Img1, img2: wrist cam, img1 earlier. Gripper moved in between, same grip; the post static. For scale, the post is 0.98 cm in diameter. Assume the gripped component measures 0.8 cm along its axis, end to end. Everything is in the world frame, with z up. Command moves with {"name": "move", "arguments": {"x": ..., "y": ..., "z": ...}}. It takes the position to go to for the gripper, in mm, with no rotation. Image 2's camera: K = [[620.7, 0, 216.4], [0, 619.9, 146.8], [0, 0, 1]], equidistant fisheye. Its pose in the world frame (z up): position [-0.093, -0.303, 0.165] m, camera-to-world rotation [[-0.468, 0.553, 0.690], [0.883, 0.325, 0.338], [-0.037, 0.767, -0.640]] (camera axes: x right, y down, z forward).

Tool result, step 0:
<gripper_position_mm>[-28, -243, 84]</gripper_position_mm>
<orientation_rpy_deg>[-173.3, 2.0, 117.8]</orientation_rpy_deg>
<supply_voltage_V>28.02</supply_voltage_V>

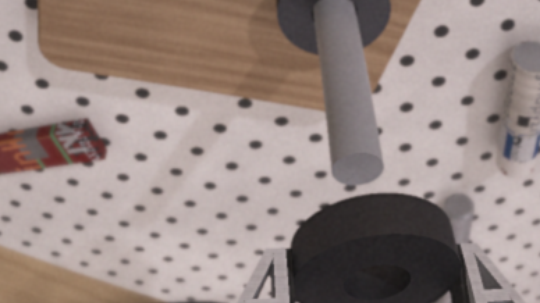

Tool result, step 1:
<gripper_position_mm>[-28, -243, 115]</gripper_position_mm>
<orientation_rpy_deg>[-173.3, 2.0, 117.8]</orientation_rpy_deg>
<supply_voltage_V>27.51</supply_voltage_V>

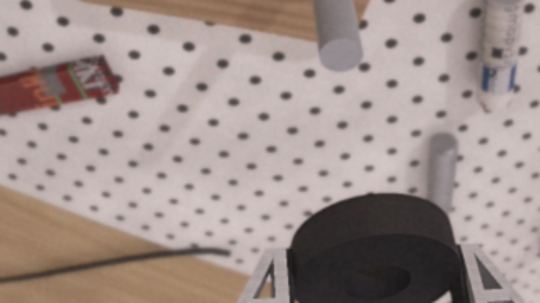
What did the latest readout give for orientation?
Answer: [-173.3, 2.0, 117.8]
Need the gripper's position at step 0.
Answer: [-28, -243, 84]
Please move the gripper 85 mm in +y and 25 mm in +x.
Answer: {"name": "move", "arguments": {"x": -3, "y": -158, "z": 115}}
